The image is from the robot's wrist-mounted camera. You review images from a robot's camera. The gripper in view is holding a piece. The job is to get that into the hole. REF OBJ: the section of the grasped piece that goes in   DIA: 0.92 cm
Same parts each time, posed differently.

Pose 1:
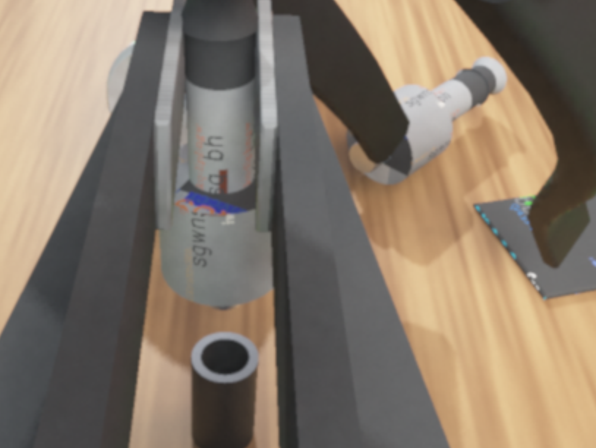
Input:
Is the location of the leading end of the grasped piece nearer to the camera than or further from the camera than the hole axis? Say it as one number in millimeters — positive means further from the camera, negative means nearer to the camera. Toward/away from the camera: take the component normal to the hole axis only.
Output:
5

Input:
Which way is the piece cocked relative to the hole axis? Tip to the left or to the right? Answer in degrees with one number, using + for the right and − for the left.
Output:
2.0
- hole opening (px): (225, 356)
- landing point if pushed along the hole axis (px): (222, 336)

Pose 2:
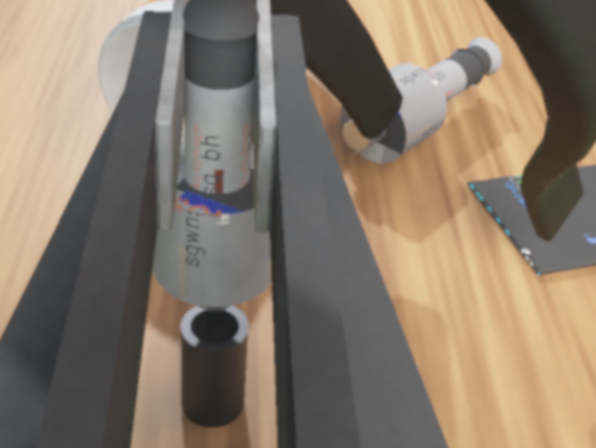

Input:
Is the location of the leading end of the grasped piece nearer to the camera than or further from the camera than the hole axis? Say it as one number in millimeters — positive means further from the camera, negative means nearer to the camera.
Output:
3

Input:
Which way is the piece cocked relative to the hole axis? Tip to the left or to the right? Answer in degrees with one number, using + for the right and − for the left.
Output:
0.0
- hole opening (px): (214, 325)
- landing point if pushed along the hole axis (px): (214, 316)

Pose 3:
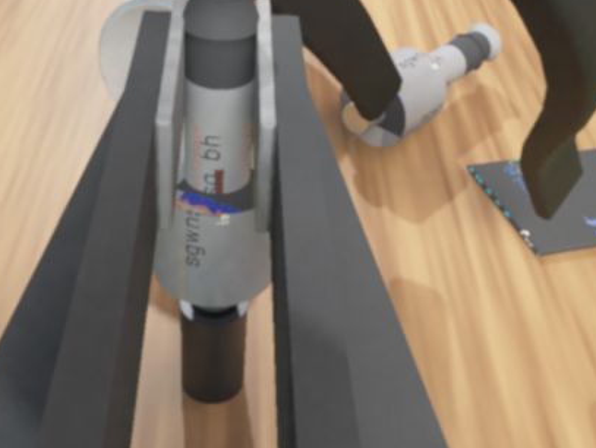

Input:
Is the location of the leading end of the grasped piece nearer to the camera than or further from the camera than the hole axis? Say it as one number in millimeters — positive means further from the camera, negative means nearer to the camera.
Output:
0

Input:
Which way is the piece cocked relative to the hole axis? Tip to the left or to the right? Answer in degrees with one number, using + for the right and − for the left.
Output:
0.0
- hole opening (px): (214, 301)
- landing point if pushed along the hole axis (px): (214, 301)

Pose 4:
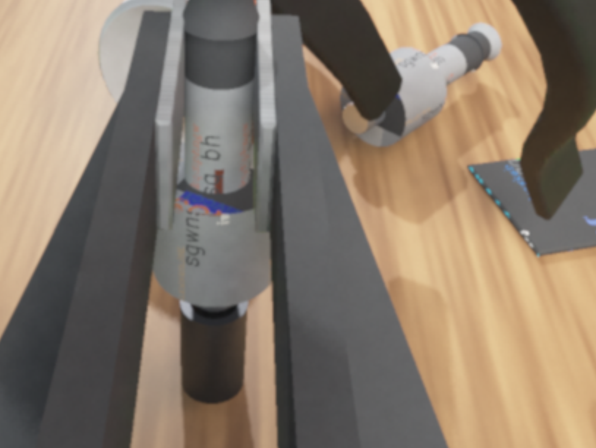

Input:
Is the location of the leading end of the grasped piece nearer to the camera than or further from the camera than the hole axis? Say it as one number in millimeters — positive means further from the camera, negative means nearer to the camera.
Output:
0

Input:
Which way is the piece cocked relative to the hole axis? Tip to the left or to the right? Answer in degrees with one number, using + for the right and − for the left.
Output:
0.0
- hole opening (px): (214, 301)
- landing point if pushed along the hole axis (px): (214, 300)

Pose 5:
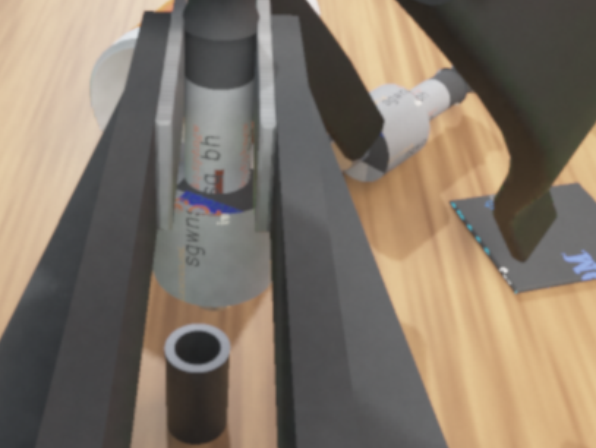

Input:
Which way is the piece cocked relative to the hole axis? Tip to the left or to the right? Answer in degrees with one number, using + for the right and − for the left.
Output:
0.0
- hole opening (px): (197, 347)
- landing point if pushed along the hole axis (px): (213, 348)

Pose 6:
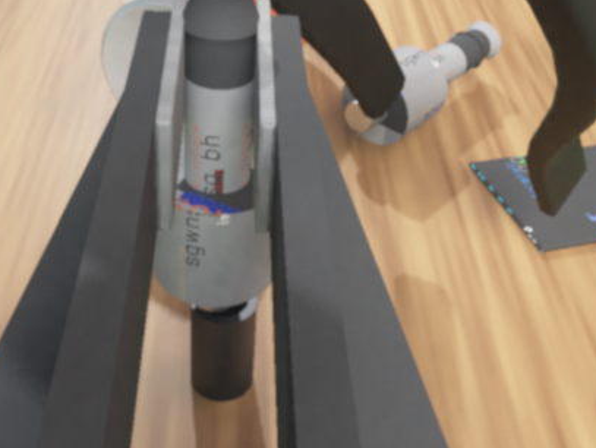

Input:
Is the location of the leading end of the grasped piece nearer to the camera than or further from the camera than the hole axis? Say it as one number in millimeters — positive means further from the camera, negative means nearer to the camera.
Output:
-1

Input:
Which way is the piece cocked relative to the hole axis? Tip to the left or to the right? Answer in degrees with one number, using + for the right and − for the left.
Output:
0.0
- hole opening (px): (224, 299)
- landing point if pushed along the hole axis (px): (214, 302)
